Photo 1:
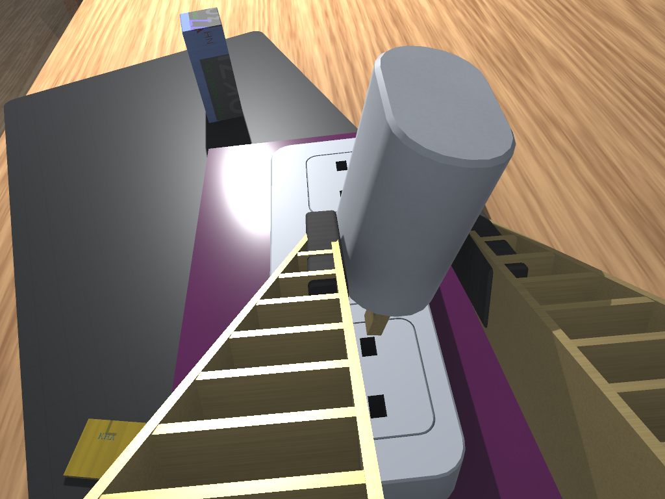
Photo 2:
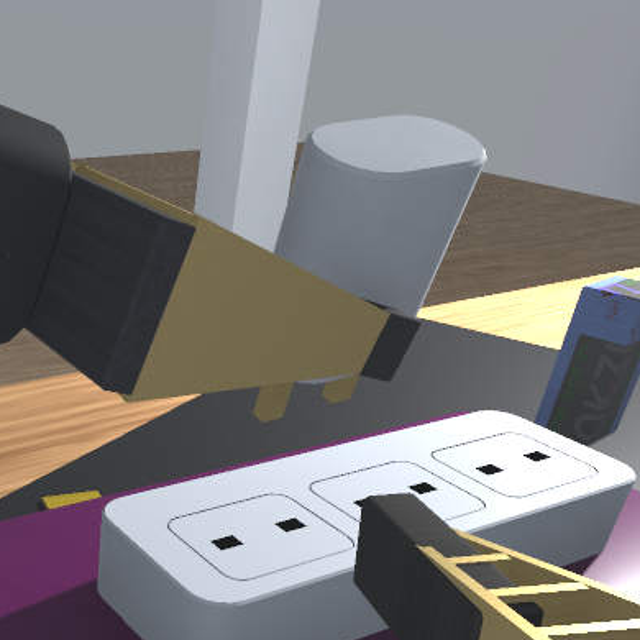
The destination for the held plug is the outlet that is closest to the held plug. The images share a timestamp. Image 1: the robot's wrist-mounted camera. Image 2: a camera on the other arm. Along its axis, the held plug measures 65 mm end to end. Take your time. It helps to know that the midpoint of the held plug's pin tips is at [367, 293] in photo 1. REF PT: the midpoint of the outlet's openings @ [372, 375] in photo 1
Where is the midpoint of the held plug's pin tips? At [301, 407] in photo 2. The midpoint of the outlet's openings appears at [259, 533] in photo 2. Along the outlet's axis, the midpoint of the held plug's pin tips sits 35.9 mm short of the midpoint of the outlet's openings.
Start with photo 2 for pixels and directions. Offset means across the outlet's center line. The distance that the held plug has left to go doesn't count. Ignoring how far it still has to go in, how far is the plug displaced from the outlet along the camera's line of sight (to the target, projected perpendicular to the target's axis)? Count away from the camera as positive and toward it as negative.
+4.5 mm

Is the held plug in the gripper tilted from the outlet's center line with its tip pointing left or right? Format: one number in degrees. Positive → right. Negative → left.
-7

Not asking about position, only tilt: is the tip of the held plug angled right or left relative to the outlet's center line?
Left

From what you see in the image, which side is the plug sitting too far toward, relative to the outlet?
The right

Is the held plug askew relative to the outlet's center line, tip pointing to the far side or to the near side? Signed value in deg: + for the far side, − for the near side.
12

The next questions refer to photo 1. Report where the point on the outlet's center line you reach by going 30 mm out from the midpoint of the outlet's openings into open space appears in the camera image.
[370, 323]

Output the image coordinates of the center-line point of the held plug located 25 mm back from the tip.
[389, 235]

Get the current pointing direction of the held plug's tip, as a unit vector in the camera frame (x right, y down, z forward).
[-0.17, 0.64, 0.75]

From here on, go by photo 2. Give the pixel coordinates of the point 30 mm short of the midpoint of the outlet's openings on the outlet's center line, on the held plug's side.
[277, 433]

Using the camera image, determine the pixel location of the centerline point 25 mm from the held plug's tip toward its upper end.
[333, 320]

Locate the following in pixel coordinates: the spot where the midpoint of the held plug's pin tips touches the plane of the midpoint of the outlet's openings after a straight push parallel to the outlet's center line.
[277, 528]

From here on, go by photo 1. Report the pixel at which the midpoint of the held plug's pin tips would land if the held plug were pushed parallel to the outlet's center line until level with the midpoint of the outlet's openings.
[370, 358]

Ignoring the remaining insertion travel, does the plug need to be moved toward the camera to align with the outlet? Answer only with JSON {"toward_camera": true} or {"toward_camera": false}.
{"toward_camera": true}

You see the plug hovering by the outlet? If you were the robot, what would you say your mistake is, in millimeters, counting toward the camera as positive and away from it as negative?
-6.4 mm
